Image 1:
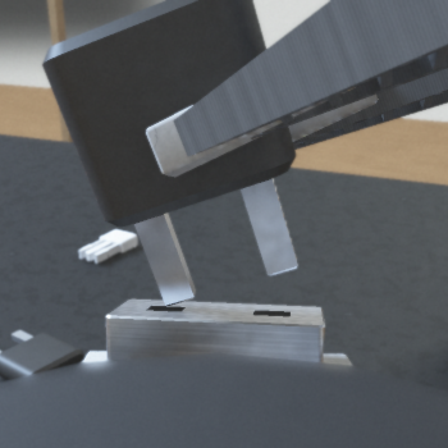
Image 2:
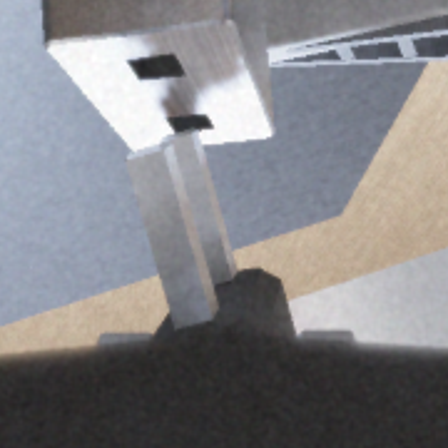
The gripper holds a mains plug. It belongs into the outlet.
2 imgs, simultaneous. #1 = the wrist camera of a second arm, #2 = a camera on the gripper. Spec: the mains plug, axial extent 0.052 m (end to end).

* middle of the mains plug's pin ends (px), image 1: (231, 285)
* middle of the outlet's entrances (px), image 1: (218, 311)
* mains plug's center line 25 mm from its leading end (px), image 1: (191, 166)
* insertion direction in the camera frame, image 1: [-0.02, 0.97, 0.25]
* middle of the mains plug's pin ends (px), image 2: (163, 139)
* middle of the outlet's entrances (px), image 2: (174, 98)
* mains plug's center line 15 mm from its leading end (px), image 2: (201, 269)
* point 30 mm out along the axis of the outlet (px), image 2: (194, 364)
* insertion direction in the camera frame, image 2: [-0.07, -0.99, 0.12]
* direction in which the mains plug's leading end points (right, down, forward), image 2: [-0.27, -0.95, -0.18]
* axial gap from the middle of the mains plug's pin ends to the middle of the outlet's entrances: 5.3 mm
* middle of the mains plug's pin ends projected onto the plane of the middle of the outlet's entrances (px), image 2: (160, 92)
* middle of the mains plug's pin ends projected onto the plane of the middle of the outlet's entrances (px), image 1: (231, 310)
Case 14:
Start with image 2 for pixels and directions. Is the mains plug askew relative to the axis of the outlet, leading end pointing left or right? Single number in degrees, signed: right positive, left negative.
-12
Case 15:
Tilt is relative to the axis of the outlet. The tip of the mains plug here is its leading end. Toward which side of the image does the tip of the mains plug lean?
Left
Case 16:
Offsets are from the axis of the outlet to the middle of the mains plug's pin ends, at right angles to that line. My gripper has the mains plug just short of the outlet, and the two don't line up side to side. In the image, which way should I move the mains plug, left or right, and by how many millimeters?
Right, 1.5 mm
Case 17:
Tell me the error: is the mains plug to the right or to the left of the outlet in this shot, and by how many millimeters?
To the left, 1.5 millimeters
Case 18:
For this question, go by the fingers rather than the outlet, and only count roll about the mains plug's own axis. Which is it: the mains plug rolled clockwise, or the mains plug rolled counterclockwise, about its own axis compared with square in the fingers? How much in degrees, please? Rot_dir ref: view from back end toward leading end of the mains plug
6° counterclockwise
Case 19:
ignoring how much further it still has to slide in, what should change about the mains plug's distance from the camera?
make it farther
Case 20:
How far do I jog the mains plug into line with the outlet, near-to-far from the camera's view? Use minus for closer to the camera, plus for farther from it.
+2.3 mm
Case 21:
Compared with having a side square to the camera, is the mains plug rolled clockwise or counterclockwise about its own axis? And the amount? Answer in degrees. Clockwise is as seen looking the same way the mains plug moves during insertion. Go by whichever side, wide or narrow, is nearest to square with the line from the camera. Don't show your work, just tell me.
9° counterclockwise
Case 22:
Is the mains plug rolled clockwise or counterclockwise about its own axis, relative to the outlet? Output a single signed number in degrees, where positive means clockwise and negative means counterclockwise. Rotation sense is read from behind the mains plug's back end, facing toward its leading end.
-1
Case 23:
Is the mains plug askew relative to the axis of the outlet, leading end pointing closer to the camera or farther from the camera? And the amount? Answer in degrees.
17° closer
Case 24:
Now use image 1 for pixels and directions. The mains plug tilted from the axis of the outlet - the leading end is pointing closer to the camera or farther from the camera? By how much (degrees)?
7° farther
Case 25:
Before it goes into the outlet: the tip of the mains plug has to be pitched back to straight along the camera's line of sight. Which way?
Toward the lens
